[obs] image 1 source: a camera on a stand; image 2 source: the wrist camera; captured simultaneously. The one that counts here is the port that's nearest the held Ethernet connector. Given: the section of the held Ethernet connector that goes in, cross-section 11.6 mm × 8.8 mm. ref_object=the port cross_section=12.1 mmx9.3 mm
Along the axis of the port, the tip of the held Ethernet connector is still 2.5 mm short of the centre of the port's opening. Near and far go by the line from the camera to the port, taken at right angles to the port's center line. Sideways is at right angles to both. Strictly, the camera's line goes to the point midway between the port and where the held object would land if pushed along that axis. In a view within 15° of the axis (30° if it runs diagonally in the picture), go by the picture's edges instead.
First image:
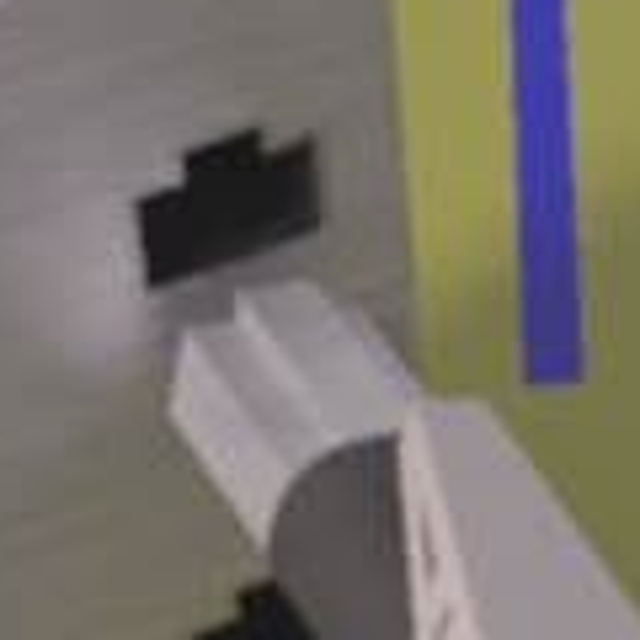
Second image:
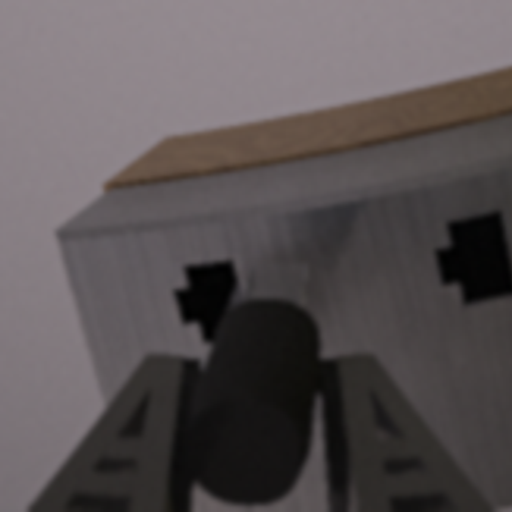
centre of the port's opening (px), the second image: (218, 302)
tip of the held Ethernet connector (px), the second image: (281, 302)
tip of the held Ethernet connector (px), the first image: (259, 353)
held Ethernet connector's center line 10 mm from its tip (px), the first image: (331, 453)
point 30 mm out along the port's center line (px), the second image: (148, 408)
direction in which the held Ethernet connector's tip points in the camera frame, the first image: [-0.47, -0.63, 0.62]
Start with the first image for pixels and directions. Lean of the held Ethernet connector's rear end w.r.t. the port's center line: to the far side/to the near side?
far side
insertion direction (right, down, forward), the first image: [-0.47, -0.56, 0.68]
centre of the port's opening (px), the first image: (229, 214)
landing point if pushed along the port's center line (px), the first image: (242, 332)
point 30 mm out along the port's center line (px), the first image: (458, 483)
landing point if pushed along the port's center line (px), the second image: (284, 294)
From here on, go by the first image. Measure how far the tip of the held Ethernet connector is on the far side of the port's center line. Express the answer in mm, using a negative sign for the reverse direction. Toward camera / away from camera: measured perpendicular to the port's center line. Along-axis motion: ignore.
8
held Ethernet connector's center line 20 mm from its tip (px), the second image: (265, 369)
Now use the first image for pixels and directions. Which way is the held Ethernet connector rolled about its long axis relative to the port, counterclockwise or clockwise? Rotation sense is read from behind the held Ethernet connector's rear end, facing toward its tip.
clockwise
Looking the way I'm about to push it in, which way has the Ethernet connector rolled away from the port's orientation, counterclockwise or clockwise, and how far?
Clockwise, 13°.
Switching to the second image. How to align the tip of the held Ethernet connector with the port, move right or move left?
left
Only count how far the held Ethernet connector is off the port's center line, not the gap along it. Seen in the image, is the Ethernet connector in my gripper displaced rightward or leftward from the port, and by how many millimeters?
Rightward, 7 mm
